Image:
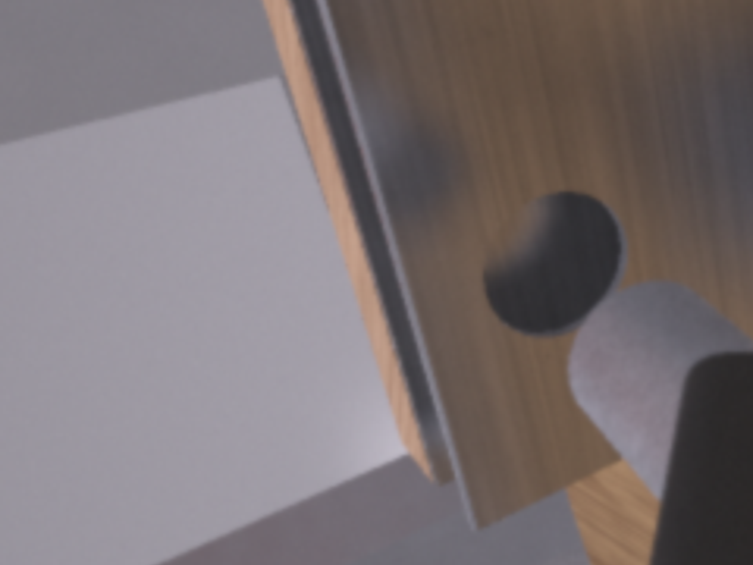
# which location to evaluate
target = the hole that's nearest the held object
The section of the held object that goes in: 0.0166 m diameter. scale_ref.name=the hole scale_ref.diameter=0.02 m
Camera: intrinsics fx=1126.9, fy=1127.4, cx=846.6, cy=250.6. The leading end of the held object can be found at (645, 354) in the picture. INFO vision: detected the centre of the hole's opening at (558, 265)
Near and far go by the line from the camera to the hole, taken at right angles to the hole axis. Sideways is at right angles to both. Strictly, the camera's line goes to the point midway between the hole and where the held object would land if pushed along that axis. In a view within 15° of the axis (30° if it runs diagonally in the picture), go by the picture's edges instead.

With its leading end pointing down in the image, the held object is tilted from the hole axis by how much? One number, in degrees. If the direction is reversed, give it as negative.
-4

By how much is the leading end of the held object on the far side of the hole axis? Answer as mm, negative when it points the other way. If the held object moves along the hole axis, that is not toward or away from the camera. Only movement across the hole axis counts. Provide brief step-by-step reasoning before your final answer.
Leading end at (645, 354), hole at (558, 265)
Gap along the axis ≈ 33.5 mm
Pushed straight in, it lands at (510, 251)
Its miss has a component of 46.2 px closer to the camera
Scale that way ≈ 6.83 px/mm
Offset = 46.2 / 6.83 = 6.8 mm
Final answer: -6.8

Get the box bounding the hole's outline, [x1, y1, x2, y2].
[484, 191, 627, 337]

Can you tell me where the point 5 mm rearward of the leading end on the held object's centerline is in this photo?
(666, 375)

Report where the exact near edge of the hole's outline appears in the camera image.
(503, 223)

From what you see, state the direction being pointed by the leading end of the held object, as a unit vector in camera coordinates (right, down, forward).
[-0.55, -0.35, 0.76]

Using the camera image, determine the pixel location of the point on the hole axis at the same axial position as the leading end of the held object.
(696, 367)

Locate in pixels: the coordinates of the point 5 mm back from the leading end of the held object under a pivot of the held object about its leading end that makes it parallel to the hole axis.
(670, 373)

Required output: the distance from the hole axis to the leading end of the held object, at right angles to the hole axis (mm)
7.1
